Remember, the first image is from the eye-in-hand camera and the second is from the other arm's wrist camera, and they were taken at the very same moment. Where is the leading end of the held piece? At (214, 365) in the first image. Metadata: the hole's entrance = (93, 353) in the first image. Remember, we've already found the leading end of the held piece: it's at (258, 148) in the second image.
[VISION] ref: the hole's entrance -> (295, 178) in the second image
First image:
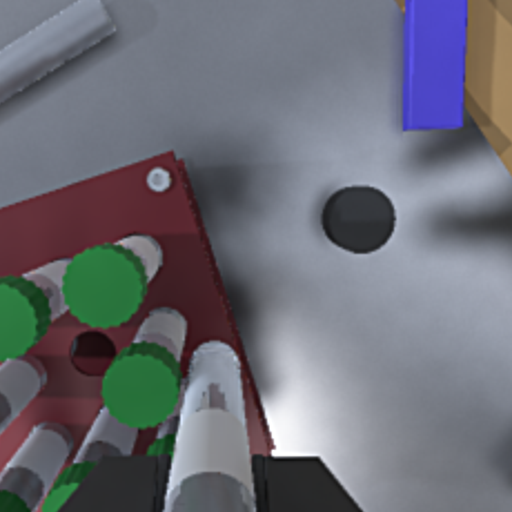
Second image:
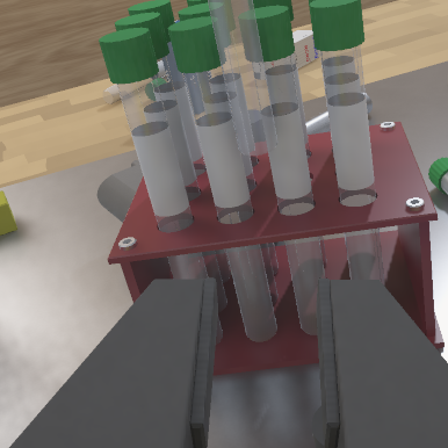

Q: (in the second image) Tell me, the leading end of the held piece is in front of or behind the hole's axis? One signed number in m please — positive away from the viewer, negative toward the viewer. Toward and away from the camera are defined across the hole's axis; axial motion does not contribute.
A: -0.0300
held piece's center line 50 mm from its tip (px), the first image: (212, 436)
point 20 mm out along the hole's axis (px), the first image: (78, 372)
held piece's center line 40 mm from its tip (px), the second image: (230, 1)
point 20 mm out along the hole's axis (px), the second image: (286, 123)
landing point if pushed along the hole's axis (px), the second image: (274, 226)
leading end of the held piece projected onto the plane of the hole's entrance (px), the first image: (214, 342)
